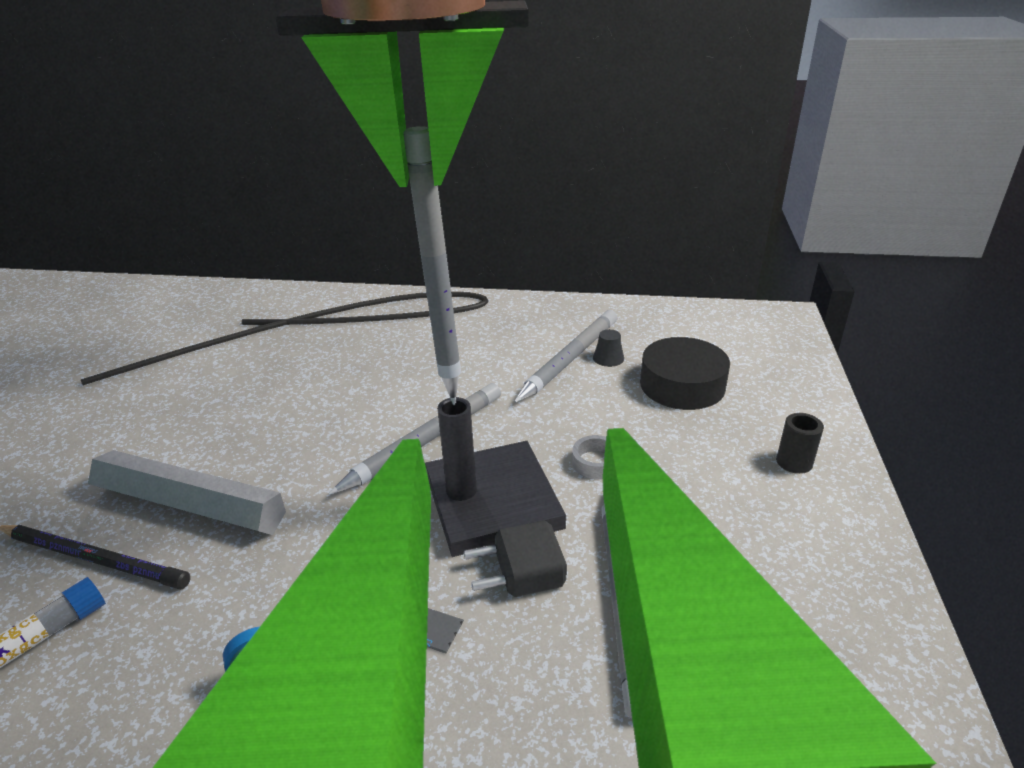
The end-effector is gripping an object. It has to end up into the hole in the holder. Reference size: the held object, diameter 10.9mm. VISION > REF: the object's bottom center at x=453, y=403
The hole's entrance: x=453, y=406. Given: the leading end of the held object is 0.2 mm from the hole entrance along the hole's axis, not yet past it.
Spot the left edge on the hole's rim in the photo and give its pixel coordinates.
x=441, y=408

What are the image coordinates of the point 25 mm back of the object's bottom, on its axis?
x=447, y=359

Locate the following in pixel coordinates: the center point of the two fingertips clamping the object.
x=422, y=180

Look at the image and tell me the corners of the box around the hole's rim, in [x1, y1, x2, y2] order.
[441, 399, 466, 414]

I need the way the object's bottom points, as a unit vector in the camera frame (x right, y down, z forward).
[0.07, 0.85, 0.52]

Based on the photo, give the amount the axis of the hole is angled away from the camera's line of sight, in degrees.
54

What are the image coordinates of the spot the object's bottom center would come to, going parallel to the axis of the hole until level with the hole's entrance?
x=454, y=404

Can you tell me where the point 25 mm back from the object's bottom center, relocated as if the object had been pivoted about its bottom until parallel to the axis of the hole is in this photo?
x=450, y=360

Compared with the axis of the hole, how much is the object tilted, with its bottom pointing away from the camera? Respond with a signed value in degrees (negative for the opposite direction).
-4

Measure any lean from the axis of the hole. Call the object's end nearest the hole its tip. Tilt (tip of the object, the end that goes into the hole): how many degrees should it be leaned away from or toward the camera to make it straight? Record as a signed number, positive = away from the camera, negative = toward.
4°

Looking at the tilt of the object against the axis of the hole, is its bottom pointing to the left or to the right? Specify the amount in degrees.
2° right

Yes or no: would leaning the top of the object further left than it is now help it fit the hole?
no

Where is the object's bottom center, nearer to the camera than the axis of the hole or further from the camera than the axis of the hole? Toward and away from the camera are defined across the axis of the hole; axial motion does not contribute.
Further
